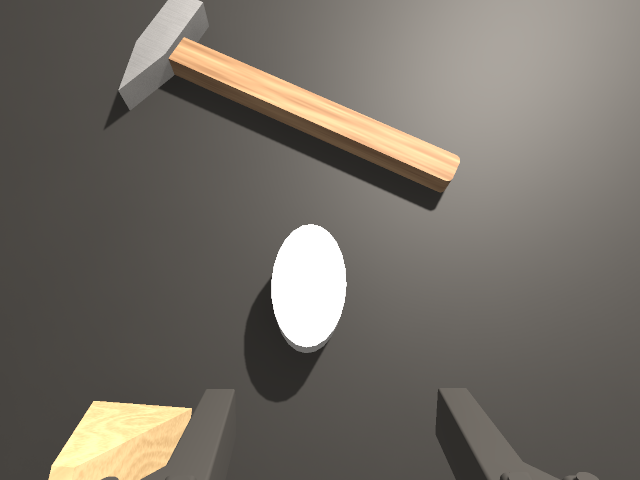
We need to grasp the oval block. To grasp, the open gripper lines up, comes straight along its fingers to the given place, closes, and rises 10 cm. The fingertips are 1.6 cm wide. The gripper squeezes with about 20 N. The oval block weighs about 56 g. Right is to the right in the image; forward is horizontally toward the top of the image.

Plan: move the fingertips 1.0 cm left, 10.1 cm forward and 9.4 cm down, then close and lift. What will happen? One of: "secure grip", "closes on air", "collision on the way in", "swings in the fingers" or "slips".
slips

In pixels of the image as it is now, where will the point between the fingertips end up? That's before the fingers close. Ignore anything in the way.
[306, 219]

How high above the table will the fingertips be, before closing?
3.0 cm

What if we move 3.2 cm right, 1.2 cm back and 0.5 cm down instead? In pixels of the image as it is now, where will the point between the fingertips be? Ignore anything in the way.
[435, 452]

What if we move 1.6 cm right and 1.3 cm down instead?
[382, 412]

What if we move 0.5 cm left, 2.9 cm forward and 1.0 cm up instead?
[322, 312]

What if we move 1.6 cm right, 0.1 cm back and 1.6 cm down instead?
[380, 415]
